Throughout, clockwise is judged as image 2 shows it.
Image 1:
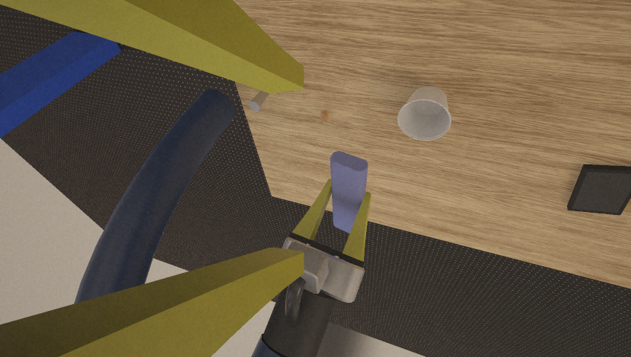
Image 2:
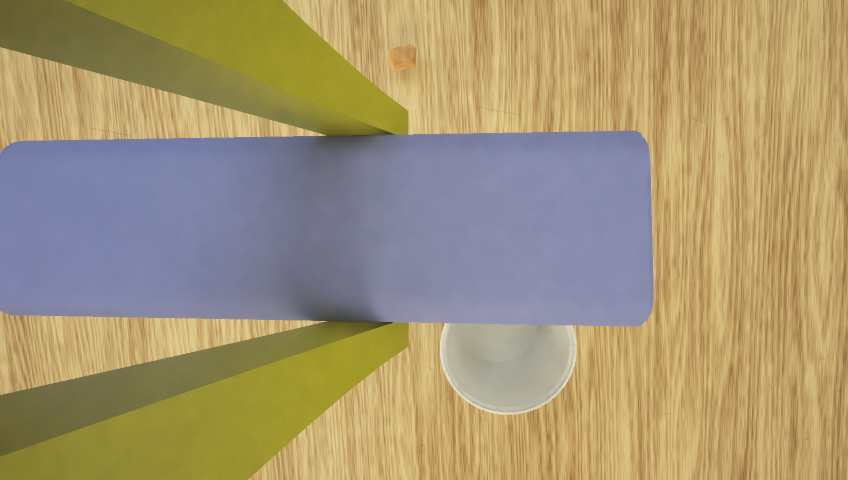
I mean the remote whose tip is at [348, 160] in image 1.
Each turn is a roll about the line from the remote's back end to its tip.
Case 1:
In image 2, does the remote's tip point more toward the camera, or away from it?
away

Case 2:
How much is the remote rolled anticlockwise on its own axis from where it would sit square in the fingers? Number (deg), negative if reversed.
4

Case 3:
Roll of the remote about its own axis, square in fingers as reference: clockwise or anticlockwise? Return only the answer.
anticlockwise

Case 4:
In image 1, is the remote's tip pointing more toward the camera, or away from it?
toward
